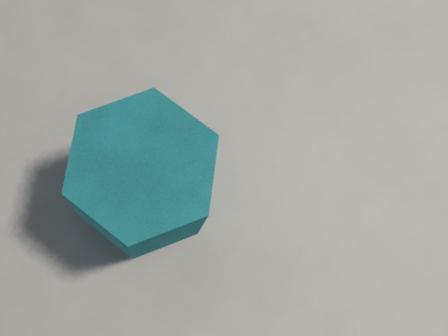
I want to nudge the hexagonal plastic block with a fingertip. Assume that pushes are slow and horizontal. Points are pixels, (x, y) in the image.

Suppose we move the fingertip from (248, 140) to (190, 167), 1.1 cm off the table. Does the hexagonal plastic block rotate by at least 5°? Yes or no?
No

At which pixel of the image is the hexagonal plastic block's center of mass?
(142, 179)

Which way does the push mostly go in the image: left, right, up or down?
left
